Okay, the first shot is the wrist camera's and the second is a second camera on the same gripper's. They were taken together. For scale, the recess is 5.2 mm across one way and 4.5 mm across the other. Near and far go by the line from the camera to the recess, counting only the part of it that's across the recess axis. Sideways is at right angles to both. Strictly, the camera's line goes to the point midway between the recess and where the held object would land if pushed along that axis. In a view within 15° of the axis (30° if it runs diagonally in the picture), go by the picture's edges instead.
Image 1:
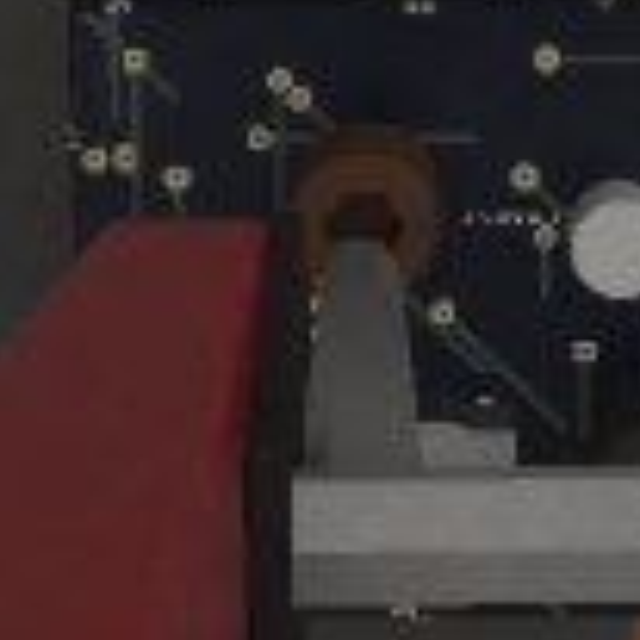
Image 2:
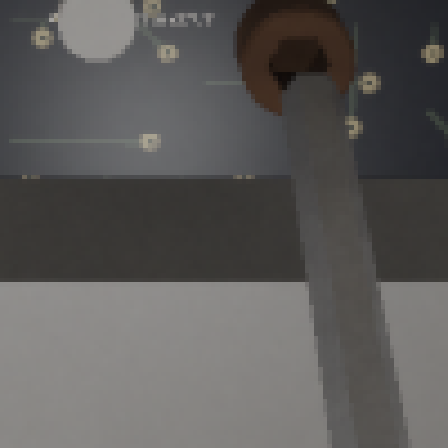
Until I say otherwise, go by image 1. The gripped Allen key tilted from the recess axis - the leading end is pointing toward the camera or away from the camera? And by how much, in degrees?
away, 14°
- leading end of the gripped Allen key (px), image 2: (311, 94)
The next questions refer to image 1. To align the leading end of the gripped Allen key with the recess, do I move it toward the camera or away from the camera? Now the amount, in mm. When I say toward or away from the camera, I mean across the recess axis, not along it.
away, 0.1 mm
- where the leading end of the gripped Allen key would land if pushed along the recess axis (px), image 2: (299, 66)
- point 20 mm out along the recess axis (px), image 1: (356, 357)
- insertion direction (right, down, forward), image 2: [0.01, -0.31, 0.95]
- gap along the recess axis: 8.2 mm
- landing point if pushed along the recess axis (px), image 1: (363, 226)
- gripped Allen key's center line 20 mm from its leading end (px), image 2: (335, 240)
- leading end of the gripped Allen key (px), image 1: (360, 275)
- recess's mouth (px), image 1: (363, 228)
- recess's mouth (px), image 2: (299, 64)
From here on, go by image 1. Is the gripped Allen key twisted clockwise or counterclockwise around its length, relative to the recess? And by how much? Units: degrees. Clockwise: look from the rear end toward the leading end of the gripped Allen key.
0°
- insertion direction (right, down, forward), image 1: [-0.01, -0.16, 0.99]
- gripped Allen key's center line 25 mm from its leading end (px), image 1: (361, 339)
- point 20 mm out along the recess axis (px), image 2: (330, 138)
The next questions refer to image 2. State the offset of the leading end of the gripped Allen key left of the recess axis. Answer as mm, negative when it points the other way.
+0.1
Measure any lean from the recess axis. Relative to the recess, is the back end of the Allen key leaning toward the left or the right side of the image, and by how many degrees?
Toward the left side, 7 degrees
